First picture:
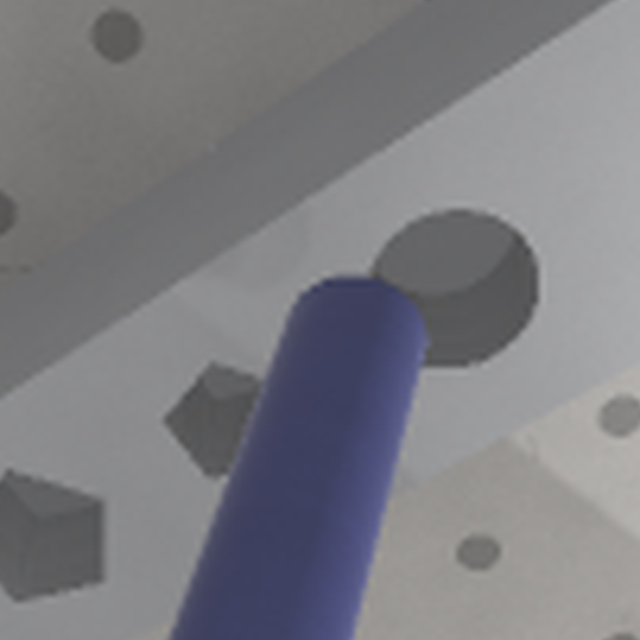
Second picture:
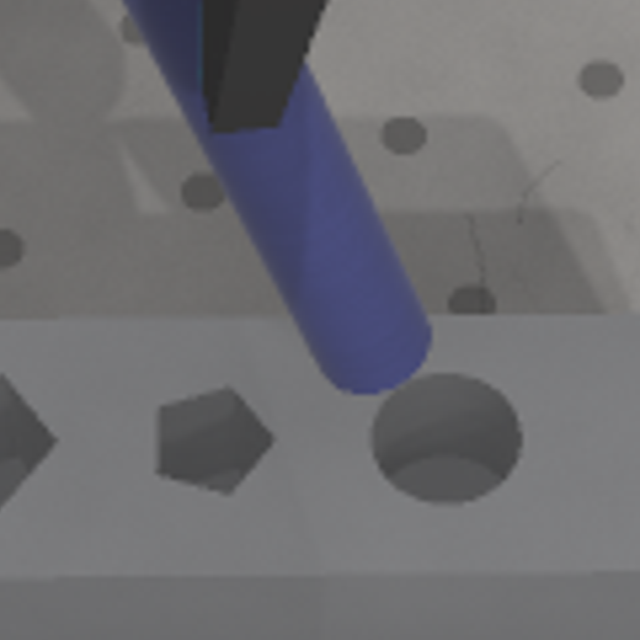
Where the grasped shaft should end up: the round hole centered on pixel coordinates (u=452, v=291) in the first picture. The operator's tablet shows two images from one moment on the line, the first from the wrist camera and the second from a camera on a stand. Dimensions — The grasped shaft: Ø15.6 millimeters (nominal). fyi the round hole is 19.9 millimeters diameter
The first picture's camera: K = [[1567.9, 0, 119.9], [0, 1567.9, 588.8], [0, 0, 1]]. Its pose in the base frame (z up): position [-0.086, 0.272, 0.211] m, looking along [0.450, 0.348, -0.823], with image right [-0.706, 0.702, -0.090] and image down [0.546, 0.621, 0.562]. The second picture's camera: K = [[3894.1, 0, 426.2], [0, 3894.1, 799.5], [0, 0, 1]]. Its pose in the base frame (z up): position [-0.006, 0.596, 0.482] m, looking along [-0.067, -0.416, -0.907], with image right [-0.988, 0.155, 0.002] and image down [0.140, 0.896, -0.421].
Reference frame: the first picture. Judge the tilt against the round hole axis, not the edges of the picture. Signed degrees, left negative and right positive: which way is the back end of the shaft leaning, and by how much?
-13°

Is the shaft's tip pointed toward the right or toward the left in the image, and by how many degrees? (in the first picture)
Toward the right, 13°

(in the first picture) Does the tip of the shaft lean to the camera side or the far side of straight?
It leans to the camera side, by 6°.

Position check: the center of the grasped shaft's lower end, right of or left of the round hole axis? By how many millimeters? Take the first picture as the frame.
Left, 11 mm

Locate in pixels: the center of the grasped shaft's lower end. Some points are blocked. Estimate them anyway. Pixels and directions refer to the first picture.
(357, 331)

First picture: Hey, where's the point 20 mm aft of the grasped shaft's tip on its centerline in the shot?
(323, 438)

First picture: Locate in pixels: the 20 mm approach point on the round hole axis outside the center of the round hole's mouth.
(468, 368)

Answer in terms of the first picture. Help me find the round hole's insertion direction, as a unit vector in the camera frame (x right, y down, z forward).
[0.09, -0.56, 0.82]

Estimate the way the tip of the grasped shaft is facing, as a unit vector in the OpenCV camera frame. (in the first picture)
[0.27, -0.66, 0.70]

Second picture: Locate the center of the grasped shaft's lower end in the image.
(375, 346)

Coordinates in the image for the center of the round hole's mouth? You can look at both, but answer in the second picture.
(446, 438)

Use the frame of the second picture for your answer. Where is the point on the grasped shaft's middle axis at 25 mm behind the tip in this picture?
(324, 245)

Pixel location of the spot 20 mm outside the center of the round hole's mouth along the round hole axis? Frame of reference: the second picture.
(447, 358)

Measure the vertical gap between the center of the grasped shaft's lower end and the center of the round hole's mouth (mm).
12 mm

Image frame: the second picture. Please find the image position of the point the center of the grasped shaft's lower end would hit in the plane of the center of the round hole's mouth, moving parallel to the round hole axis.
(376, 393)

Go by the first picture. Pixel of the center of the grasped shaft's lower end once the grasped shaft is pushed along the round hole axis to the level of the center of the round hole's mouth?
(353, 287)

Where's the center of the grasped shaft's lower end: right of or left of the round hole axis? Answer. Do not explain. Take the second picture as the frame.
Left
